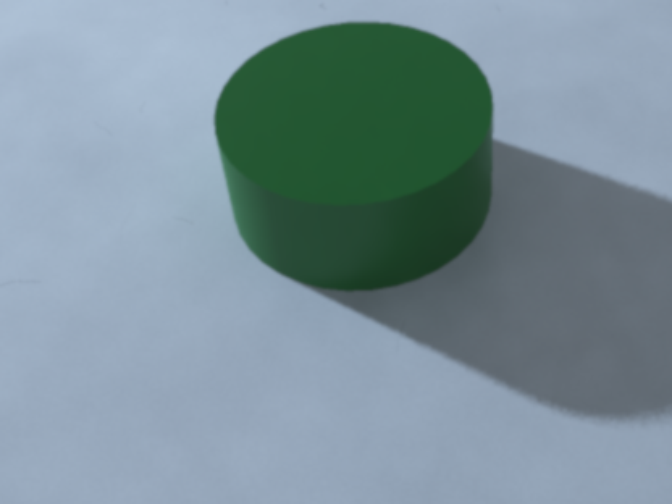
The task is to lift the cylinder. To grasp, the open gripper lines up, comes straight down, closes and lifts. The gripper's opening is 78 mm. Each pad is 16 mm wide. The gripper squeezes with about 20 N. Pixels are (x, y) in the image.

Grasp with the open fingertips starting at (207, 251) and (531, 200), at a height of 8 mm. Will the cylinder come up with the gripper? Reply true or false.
true
